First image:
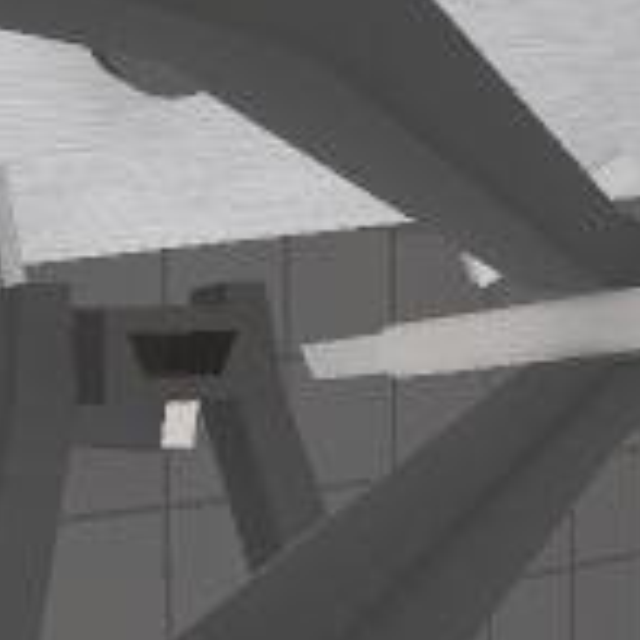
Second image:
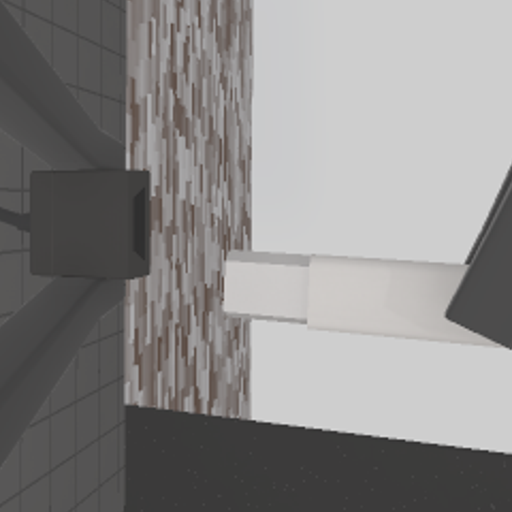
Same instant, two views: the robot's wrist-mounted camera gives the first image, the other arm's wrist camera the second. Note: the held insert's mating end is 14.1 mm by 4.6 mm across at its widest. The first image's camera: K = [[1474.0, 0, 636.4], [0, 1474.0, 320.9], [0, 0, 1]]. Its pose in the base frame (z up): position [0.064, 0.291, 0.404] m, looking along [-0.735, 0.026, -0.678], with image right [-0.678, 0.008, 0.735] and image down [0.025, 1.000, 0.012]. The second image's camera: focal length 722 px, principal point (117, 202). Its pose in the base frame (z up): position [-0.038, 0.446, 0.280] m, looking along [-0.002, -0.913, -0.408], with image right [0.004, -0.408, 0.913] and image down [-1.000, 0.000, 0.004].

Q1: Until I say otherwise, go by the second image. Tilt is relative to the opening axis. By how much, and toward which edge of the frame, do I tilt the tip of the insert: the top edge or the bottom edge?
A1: 2° toward the bottom edge

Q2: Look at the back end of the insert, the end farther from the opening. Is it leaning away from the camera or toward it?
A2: Away

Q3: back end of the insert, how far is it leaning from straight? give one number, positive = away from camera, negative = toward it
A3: +7°
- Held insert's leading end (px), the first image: (342, 360)
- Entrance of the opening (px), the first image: (184, 355)
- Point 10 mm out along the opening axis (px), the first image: (223, 357)
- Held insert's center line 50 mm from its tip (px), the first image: (621, 322)
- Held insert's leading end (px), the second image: (225, 284)
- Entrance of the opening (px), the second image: (139, 223)
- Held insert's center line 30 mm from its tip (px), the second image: (381, 297)
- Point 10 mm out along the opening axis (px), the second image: (183, 224)
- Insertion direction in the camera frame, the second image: [-0.91, 0.00, 0.41]
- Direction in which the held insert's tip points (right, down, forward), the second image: [-0.95, -0.05, 0.30]
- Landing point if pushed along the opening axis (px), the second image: (138, 280)
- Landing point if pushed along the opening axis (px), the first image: (261, 355)

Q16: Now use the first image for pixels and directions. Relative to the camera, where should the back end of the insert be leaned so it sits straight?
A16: Toward the camera

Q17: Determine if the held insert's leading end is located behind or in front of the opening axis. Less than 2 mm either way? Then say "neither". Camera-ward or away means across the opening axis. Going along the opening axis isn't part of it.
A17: Behind

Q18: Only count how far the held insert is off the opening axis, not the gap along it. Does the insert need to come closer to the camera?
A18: Yes.
